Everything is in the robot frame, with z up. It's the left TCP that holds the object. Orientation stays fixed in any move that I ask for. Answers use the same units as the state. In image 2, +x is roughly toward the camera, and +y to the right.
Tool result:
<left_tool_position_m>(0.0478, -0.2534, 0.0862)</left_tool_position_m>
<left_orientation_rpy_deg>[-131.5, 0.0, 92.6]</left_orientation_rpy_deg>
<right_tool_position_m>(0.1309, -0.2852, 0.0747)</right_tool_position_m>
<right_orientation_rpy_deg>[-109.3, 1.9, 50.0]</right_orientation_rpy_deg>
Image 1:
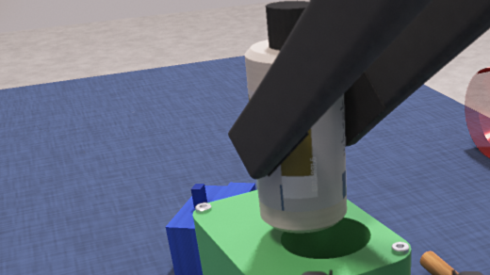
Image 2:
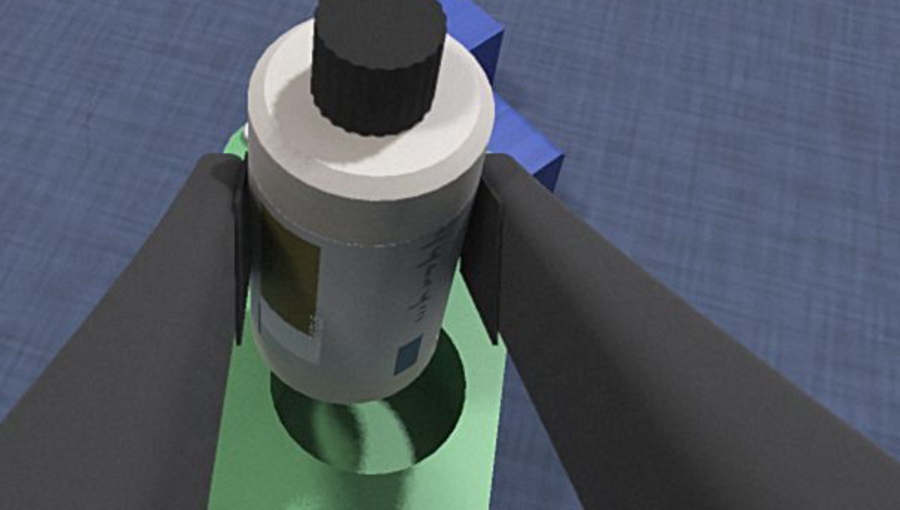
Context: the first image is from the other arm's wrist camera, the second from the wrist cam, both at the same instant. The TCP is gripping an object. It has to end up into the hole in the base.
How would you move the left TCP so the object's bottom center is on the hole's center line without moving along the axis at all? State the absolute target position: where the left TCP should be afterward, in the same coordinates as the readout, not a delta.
(0.0542, -0.2492, 0.0862)
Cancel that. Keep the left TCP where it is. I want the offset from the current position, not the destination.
(0.0000, 0.0000, 0.0000)
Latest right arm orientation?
[-109.3, 1.9, 50.0]
